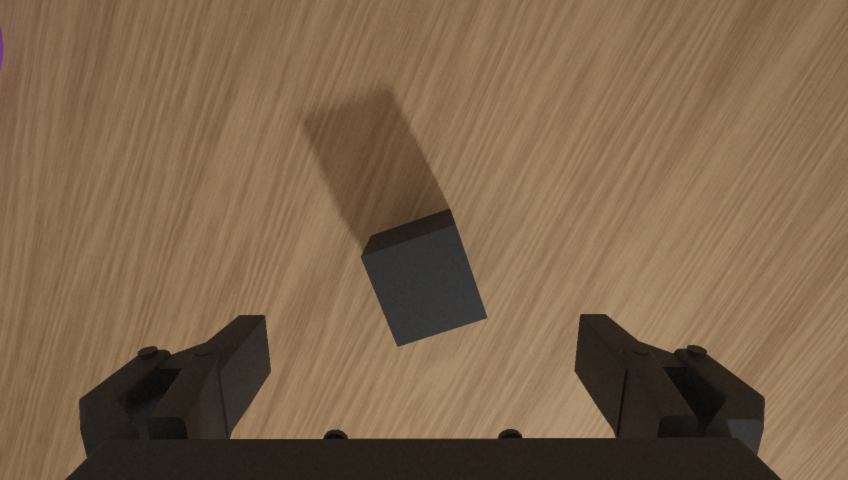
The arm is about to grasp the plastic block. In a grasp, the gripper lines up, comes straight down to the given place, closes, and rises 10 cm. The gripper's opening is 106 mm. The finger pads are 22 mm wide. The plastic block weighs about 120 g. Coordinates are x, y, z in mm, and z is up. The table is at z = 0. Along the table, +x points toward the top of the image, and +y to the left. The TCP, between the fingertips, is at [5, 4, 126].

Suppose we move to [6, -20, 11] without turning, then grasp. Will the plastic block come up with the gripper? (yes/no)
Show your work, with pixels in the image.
Open fingertips: [375, 248] and [548, 248]
Their height above the table: 11 mm
Way in: a finger hits the plastic block at [368, 276].
Answer: no

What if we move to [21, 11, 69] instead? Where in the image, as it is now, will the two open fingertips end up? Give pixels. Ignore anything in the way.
[293, 253] and [520, 253]

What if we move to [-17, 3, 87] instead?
[307, 344] and [542, 343]

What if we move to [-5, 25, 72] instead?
[267, 307] and [490, 307]

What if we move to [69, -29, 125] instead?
[359, 153] and [703, 153]

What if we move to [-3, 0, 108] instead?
[297, 340] and [568, 340]

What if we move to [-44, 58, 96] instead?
[182, 409] and [420, 408]

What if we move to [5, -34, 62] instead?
[392, 279] and [607, 278]

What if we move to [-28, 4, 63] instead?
[319, 340] and [526, 340]
